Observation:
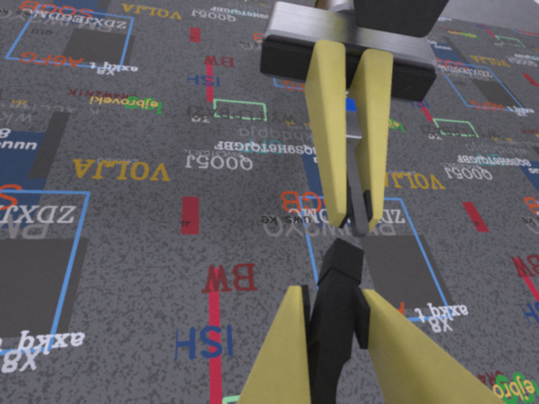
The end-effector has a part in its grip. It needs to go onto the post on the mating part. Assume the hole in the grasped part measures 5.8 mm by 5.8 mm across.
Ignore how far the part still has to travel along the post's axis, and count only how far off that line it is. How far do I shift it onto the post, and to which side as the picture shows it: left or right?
7.8 mm to the right
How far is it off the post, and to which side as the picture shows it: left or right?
7.8 mm to the left
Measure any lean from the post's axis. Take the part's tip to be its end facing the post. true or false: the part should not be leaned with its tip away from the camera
true
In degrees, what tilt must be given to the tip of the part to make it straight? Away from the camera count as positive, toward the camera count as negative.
-23.8°
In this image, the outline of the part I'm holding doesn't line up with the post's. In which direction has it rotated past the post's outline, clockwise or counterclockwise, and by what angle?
Clockwise, 10.2°.
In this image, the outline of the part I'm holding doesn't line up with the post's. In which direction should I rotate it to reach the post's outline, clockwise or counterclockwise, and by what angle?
Counterclockwise, 10.2°.
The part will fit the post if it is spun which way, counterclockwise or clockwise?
counterclockwise
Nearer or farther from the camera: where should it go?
farther
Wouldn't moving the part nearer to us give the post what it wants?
No
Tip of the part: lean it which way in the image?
Left
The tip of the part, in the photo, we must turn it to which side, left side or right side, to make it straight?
left
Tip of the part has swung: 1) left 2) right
2
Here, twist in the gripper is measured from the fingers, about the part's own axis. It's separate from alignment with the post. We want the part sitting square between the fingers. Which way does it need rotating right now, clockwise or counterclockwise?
It needs rotating counterclockwise, by 21.9°.
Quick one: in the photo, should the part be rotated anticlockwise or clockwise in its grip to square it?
It should be rotated anticlockwise in its grip.
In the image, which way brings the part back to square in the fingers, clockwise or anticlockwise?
anticlockwise
